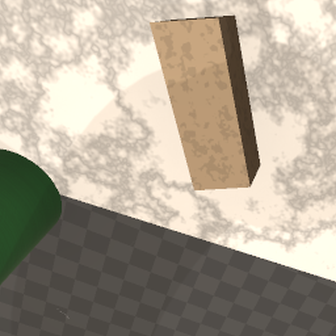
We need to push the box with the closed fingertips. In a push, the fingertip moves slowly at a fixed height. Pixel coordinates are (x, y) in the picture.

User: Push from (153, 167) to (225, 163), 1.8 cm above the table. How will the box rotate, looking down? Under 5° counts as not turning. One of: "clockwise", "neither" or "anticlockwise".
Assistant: anticlockwise

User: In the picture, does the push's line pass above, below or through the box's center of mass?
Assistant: Below it

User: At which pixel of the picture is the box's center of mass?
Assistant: (214, 105)
